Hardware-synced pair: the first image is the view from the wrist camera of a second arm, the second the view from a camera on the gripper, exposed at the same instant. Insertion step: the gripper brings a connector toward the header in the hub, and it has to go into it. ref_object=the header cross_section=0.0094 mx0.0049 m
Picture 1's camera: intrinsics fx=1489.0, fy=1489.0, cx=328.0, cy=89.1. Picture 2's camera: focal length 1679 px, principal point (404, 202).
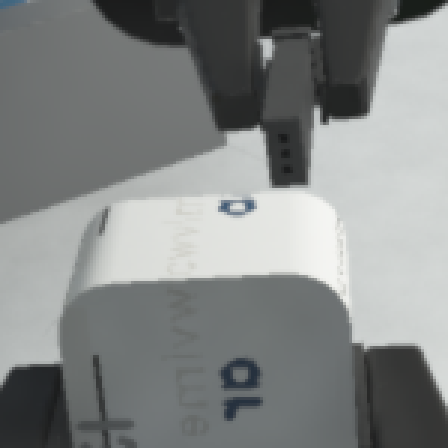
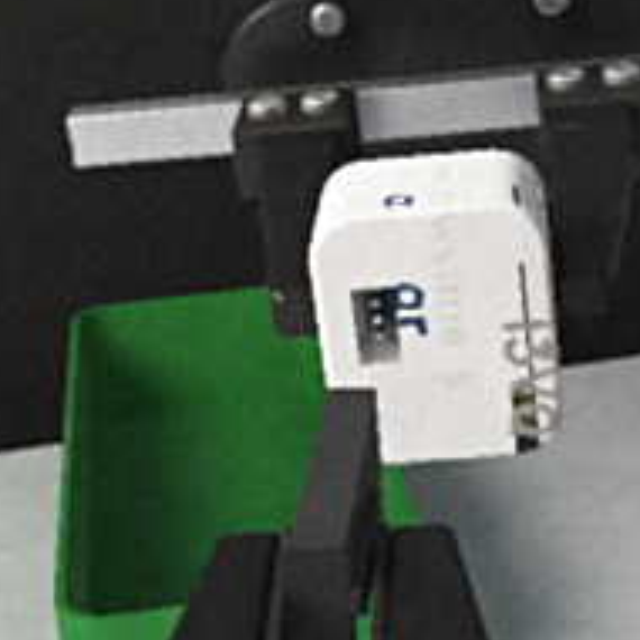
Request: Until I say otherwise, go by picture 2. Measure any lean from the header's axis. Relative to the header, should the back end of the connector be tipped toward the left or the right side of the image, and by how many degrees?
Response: Toward the right side, 2 degrees

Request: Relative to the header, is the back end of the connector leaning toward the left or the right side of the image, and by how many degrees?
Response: Toward the left side, 2 degrees

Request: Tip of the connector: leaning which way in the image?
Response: Right

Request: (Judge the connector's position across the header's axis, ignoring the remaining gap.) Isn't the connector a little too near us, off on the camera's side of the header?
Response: Yes

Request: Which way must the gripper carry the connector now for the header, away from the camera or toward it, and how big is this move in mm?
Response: Away from the camera, 3.4 mm.

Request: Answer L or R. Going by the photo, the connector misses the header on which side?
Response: L

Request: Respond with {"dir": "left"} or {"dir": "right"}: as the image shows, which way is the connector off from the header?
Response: {"dir": "left"}

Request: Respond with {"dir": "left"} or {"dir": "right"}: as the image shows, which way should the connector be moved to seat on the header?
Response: {"dir": "right"}
